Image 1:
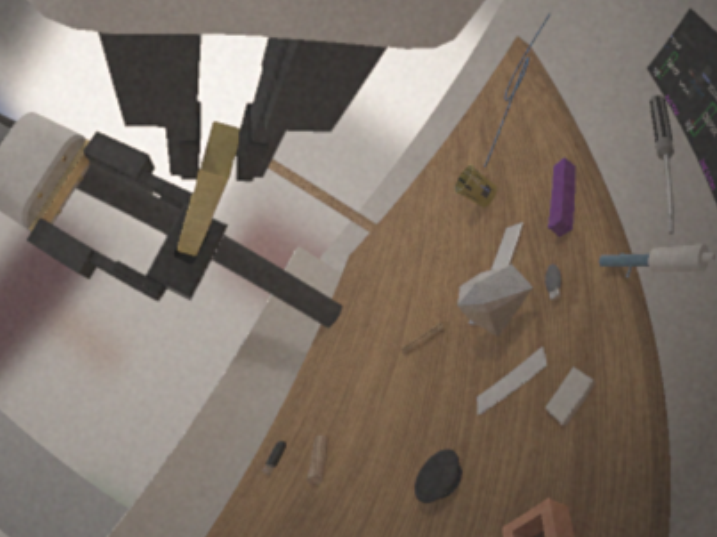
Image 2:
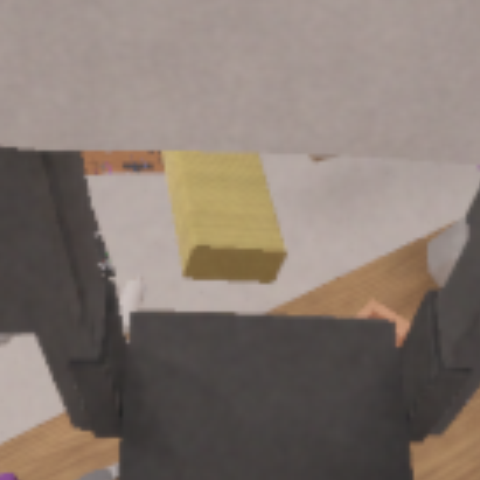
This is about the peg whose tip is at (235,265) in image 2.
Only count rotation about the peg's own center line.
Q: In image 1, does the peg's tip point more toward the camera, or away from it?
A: away

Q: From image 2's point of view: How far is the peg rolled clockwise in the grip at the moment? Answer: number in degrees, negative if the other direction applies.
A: -13
